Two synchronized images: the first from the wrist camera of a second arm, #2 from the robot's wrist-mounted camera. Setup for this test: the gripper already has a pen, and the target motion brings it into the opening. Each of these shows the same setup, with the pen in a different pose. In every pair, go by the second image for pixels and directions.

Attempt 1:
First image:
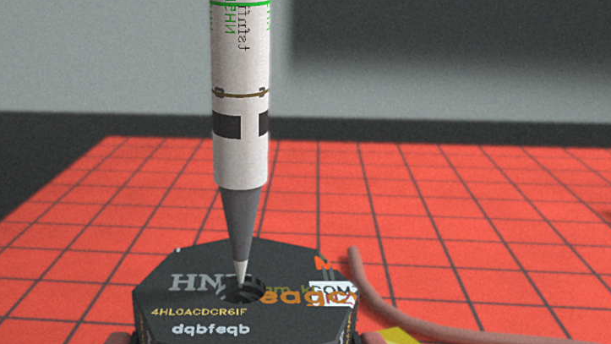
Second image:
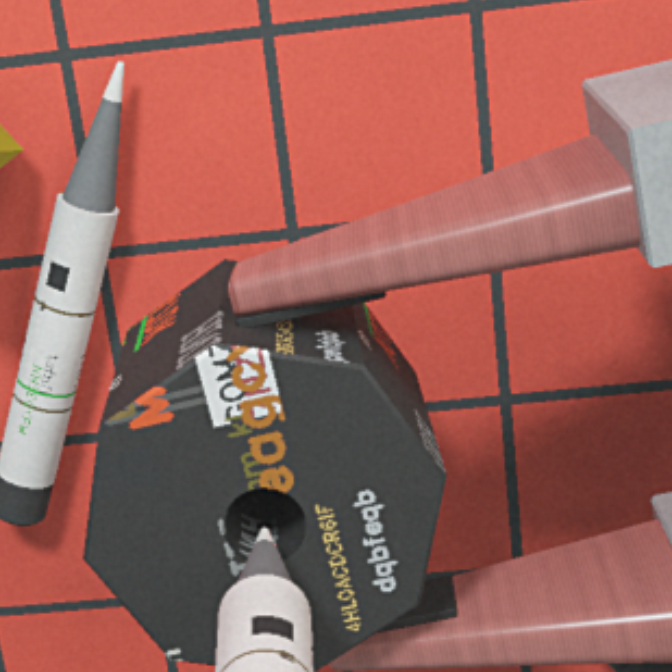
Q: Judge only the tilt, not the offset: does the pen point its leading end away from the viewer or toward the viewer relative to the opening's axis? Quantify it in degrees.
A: 0 degrees
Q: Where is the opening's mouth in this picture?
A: (264, 526)

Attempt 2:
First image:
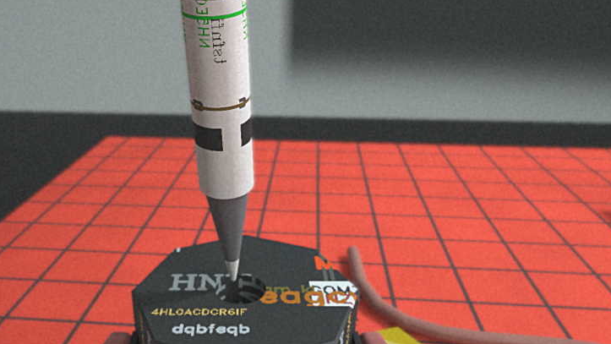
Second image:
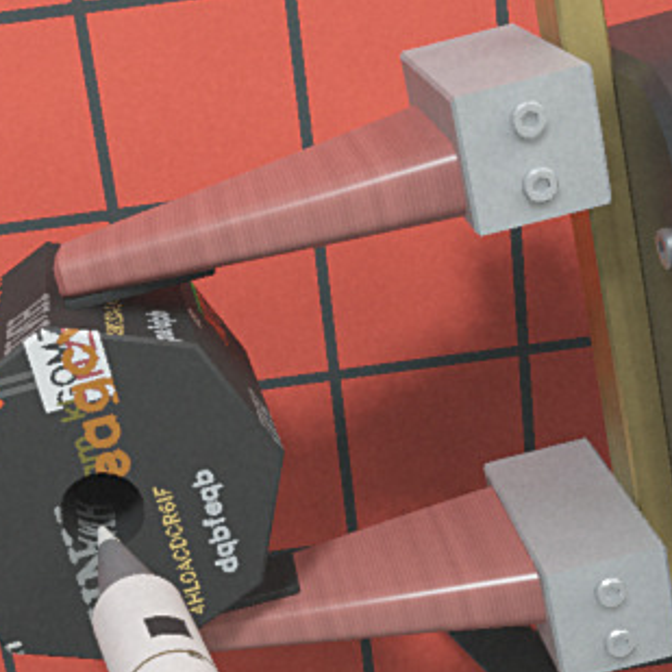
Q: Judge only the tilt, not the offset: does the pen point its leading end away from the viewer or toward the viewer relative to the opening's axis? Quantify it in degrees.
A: 1 degree toward
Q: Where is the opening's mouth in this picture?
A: (102, 511)
